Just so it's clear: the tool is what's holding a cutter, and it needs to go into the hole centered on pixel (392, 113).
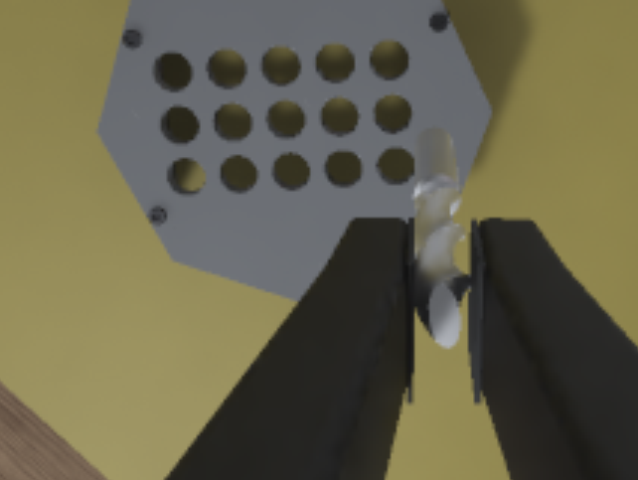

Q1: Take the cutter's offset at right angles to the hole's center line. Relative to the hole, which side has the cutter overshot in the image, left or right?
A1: Right
